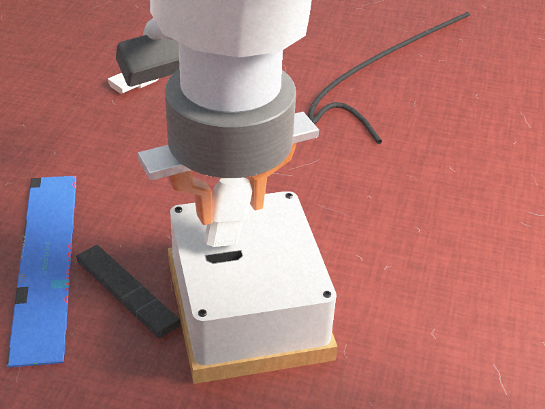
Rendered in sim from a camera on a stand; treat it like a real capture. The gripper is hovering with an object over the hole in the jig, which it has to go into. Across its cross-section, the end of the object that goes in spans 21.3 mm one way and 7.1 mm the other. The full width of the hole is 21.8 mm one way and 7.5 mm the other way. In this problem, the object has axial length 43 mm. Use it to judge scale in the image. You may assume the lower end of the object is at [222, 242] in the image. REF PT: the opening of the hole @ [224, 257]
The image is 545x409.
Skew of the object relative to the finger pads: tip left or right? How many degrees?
Left, 13.7 degrees
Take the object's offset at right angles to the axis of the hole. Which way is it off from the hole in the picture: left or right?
Left
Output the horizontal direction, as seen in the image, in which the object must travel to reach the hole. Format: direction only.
right
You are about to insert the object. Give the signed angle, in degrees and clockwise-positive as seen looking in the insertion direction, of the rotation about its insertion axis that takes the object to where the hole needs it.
+12.3°
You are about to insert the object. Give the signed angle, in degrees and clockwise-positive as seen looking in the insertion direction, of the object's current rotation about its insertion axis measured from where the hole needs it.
-12.3°
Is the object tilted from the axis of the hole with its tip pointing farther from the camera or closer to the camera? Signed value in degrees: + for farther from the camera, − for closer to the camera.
-11.9
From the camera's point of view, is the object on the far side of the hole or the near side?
The far side
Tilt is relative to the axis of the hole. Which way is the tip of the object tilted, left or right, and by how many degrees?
Left, 9.8 degrees
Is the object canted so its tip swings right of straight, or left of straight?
Left
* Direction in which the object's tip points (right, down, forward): [-0.19, 0.87, 0.46]
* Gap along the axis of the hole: 6.4 mm
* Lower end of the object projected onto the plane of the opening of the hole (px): [222, 250]
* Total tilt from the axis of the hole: 15.4 degrees
